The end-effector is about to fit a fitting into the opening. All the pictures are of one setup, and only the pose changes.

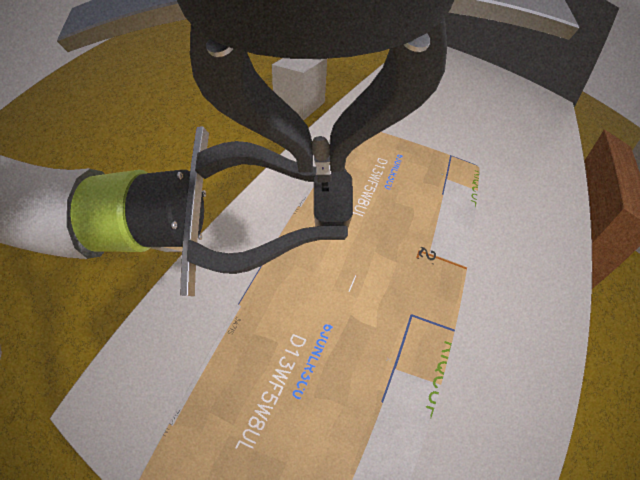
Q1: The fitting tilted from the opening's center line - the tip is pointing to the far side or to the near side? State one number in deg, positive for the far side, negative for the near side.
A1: 0
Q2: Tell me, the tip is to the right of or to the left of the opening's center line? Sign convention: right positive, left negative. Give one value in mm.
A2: -0.1
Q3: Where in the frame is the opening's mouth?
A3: [325, 189]

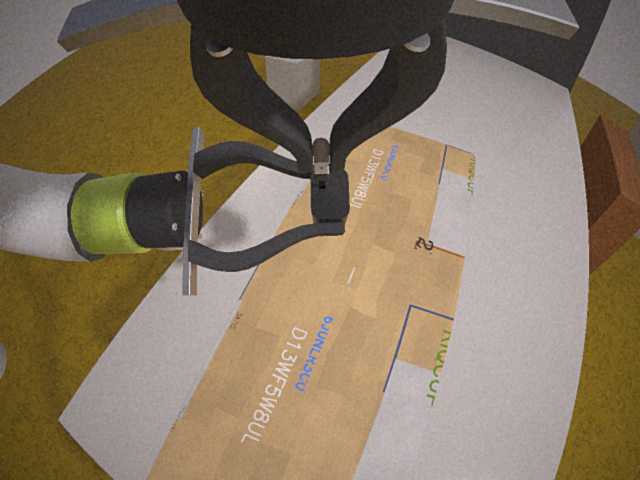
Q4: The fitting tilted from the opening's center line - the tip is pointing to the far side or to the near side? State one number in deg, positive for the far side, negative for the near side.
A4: 0
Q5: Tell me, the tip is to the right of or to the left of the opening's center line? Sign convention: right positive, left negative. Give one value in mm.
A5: 0.0
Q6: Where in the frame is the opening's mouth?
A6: [321, 186]

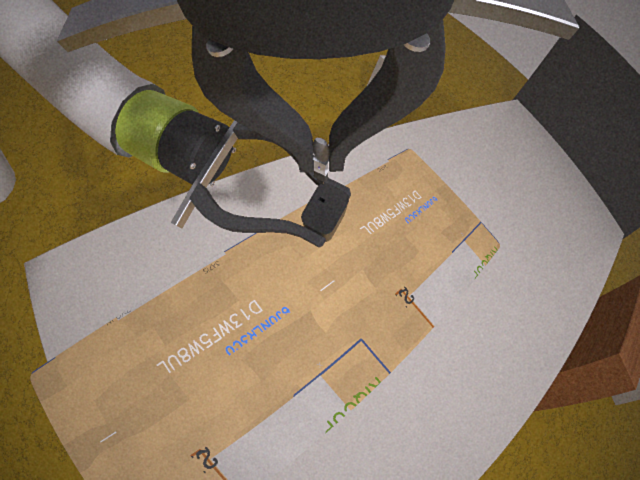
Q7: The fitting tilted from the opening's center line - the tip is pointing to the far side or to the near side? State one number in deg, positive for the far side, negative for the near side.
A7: 1
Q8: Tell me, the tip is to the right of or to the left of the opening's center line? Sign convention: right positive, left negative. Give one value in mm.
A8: -0.4
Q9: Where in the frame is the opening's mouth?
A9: [321, 199]

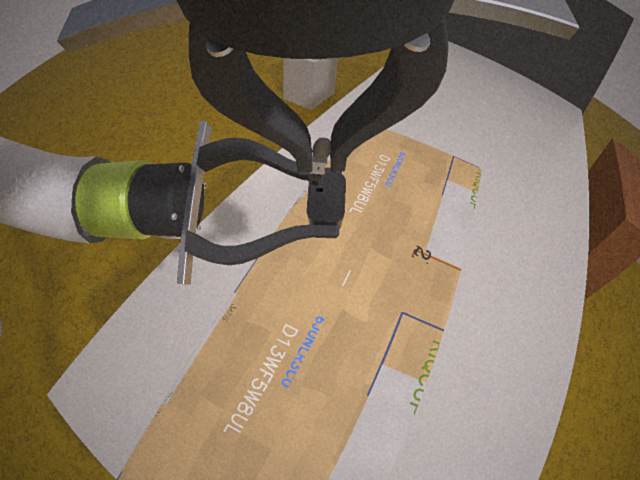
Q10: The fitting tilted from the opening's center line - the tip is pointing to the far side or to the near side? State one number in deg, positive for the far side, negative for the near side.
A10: 0
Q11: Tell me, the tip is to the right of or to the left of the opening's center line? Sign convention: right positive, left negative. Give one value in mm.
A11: -2.7
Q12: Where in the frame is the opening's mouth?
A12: [319, 189]

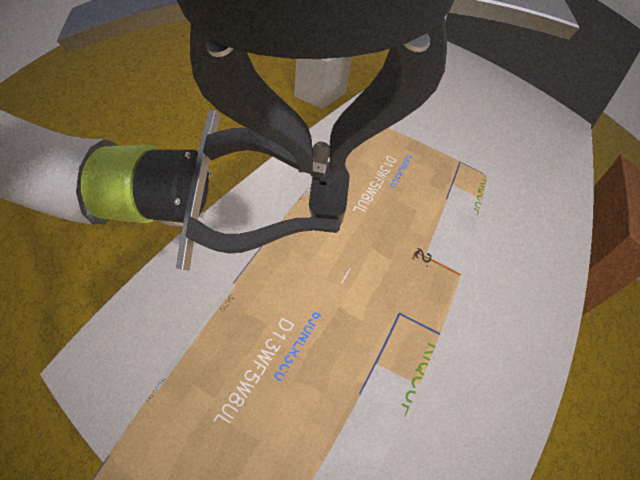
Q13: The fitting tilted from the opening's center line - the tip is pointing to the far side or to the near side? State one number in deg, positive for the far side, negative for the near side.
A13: 5
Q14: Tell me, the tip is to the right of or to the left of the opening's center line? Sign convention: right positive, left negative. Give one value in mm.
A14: -3.4
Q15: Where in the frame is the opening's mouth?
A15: [322, 183]

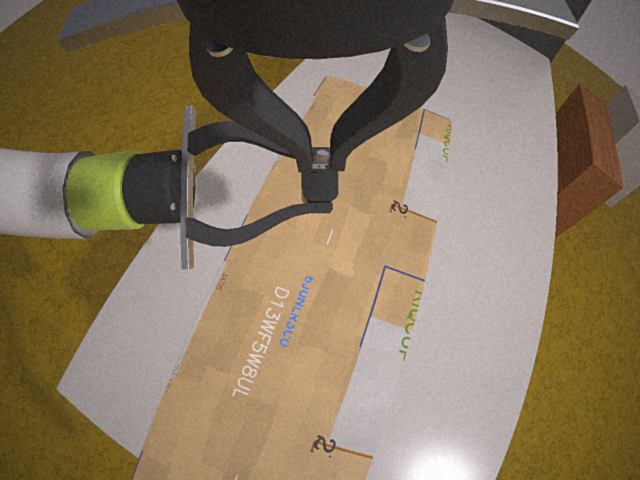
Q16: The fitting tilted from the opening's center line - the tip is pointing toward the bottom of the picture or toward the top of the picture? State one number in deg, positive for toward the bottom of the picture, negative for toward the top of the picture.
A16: -3
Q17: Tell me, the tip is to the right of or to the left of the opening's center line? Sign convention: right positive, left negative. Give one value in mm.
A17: 0.3
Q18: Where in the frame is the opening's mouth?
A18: [313, 170]

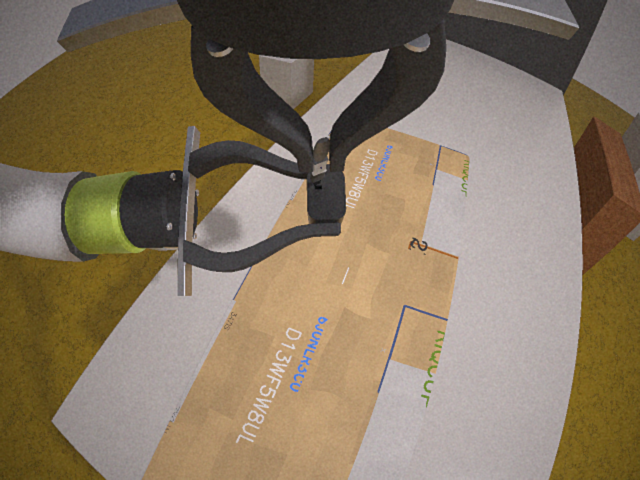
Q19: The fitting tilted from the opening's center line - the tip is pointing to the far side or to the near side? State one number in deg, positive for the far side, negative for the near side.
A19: 0
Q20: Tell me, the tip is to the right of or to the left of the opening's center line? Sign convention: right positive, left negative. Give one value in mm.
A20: -1.1
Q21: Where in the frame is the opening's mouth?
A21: [318, 187]

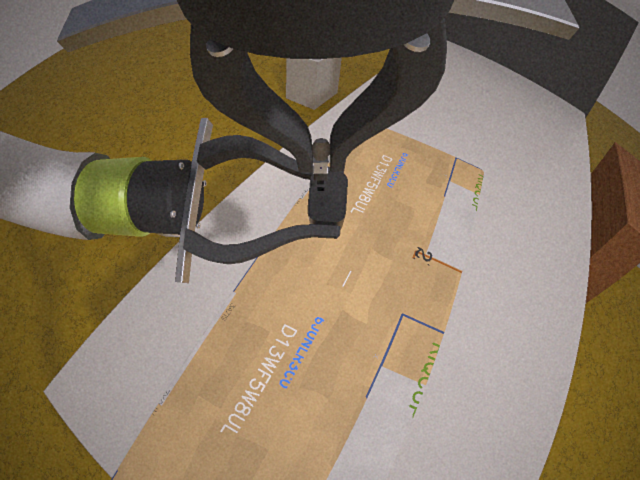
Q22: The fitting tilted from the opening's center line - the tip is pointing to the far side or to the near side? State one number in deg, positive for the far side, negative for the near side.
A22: 1
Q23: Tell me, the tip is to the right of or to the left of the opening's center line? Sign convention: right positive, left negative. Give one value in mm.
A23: 0.0
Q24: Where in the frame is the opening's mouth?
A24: [320, 189]
